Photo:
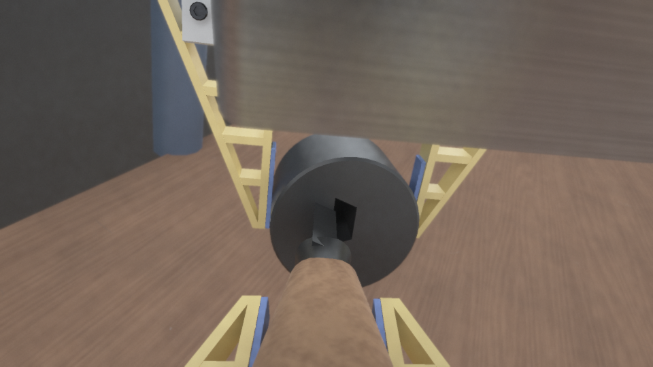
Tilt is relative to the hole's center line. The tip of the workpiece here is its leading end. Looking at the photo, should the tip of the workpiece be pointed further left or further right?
It should be pointed further left.

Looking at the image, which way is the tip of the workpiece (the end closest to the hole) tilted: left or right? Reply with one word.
right

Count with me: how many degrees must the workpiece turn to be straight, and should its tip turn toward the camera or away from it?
3 degrees, toward the camera.

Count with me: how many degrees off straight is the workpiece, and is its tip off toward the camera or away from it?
3 degrees, away from the camera.

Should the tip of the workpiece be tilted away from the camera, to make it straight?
No

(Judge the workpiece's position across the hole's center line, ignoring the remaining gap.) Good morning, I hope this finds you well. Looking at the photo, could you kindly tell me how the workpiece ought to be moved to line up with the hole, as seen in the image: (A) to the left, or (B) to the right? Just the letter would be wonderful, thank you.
B

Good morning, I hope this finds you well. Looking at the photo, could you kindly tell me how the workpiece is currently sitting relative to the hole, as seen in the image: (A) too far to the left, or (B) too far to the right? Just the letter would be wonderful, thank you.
A

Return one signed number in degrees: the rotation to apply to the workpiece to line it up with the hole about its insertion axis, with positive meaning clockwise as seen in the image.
2
